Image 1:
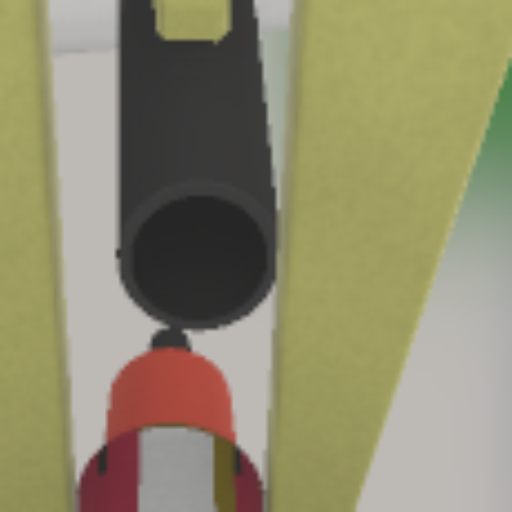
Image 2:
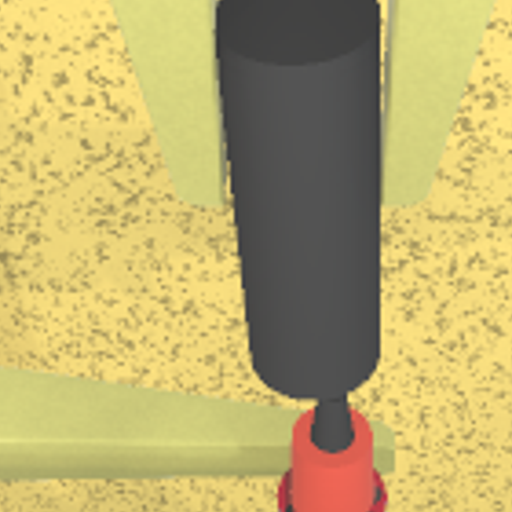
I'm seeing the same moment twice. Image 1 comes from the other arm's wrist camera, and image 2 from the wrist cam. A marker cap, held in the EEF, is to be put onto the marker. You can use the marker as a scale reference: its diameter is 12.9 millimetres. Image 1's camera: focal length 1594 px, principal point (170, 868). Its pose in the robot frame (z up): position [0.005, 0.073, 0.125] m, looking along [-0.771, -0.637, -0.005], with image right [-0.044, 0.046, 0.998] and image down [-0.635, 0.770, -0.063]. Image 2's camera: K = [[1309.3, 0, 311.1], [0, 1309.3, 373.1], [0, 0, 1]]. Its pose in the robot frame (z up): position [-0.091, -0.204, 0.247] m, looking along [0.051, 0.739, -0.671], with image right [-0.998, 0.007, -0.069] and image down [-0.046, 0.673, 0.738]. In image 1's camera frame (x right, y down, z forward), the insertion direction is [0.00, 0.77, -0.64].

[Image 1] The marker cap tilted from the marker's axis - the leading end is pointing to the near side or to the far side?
far side
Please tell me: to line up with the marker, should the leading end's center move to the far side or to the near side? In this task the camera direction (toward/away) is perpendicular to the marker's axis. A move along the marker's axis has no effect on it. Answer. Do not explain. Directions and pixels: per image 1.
far side
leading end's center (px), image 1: (199, 260)
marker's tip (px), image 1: (170, 343)
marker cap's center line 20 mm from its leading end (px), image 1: (194, 160)
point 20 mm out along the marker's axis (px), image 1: (170, 239)
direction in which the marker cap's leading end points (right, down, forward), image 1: [0.02, 0.79, -0.61]
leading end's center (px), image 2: (315, 352)
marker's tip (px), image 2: (332, 391)
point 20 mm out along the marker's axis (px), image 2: (332, 292)
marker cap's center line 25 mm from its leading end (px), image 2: (307, 208)
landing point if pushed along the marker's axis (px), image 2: (316, 408)
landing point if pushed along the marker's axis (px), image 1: (200, 324)
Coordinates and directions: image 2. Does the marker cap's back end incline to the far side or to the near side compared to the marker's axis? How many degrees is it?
far side, 1°
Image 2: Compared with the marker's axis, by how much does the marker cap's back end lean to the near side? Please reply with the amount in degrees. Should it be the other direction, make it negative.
-1
